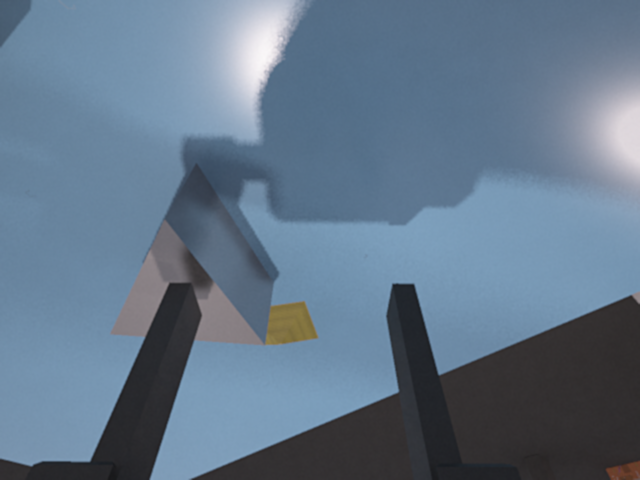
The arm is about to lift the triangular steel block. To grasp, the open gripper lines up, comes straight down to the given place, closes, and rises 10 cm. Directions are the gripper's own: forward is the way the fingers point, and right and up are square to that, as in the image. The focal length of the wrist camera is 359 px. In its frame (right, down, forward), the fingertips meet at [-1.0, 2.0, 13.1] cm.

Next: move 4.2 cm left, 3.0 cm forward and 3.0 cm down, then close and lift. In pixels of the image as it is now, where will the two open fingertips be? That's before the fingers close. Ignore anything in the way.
[141, 290] and [285, 290]

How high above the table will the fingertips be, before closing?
1.3 cm

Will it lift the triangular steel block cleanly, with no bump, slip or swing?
No.

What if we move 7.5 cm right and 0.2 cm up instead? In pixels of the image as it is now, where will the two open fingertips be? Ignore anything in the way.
[406, 292] and [598, 293]

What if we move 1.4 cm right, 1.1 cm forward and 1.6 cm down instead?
[246, 301] and [412, 302]
